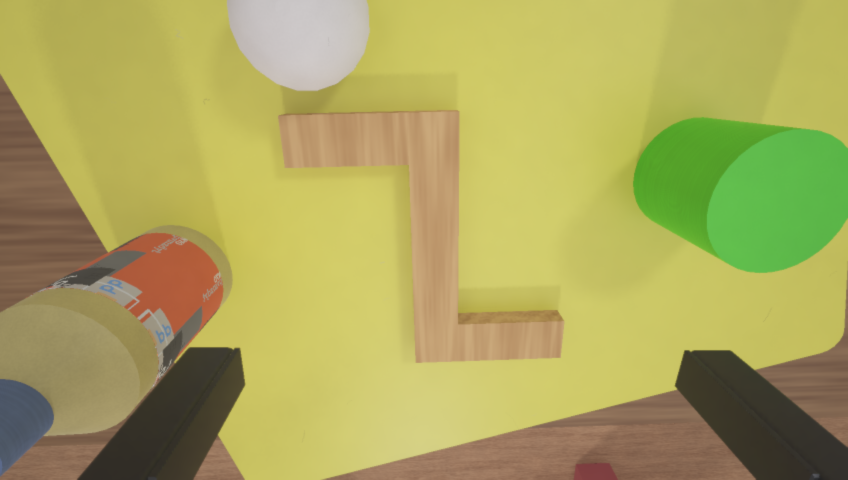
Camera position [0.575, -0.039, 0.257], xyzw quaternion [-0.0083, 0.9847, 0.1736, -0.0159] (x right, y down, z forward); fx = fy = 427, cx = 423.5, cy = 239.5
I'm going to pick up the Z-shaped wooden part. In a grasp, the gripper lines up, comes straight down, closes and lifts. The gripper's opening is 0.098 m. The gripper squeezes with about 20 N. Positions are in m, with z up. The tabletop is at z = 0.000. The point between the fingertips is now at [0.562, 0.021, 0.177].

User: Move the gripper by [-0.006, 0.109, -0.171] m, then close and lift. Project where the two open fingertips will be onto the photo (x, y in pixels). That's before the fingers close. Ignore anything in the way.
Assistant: [364, 345] and [506, 346]

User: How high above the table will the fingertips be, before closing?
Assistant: 0.006 m

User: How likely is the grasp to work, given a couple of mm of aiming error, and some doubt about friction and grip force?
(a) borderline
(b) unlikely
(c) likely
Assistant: b

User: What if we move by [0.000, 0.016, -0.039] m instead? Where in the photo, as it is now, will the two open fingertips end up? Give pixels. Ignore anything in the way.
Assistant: [294, 331] and [597, 333]

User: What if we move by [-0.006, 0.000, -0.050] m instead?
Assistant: [317, 272] and [609, 275]
